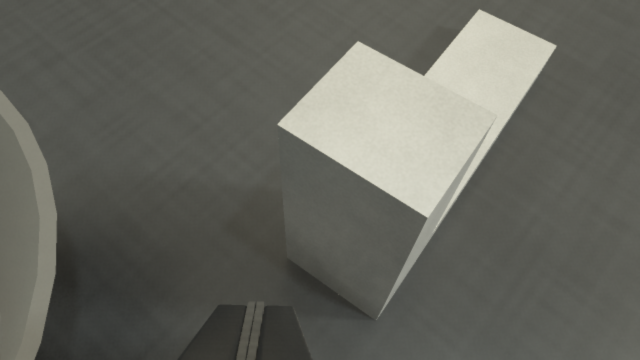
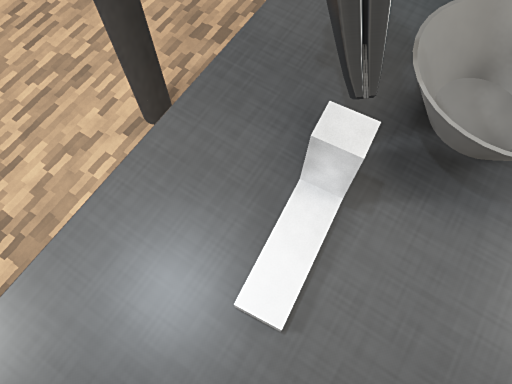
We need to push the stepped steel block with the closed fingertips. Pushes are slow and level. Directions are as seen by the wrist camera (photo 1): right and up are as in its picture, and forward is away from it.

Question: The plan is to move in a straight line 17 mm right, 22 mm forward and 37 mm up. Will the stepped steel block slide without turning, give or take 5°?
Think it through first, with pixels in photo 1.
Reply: The push goes from (257, 327) to (335, 157).
In photo 1, it goes mostly up.
The center of mass is at (407, 163). Projected to the push's height, it's at (425, 112).
The push's line passes left of the center of mass.
Pushing up, left of the center of mass, turns it clockwise.
Answer: No.
